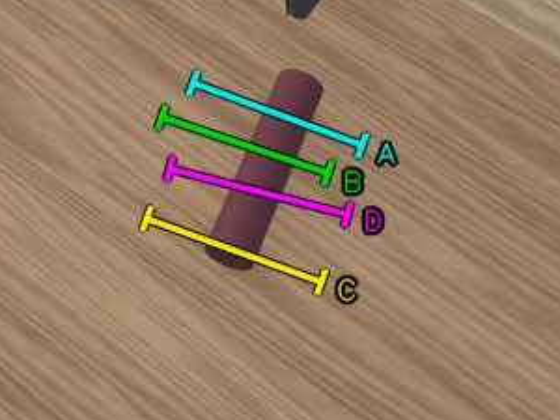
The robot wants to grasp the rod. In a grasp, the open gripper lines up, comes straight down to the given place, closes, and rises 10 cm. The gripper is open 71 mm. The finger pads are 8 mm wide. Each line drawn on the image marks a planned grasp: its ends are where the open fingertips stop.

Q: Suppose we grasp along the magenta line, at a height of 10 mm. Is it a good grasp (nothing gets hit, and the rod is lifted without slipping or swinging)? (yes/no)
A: yes
